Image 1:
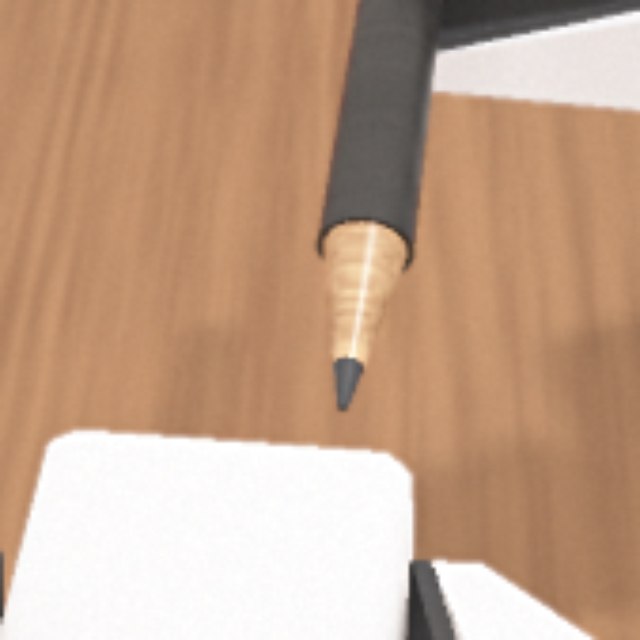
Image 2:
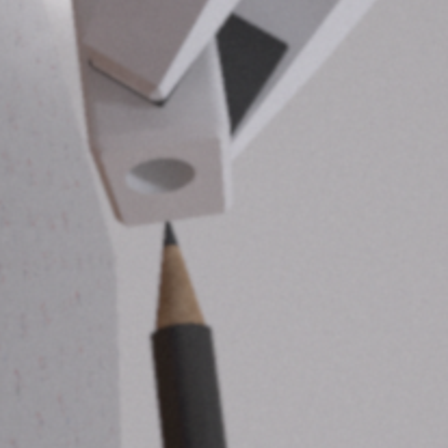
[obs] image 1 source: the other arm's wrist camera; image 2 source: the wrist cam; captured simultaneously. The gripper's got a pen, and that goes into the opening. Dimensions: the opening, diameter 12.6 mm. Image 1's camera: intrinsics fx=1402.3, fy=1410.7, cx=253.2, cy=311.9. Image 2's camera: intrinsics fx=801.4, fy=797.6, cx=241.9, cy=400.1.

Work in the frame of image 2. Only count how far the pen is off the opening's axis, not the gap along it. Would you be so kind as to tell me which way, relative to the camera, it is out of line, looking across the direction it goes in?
Toward the camera

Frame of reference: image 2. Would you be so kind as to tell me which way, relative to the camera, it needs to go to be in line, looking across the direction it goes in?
Away from the camera
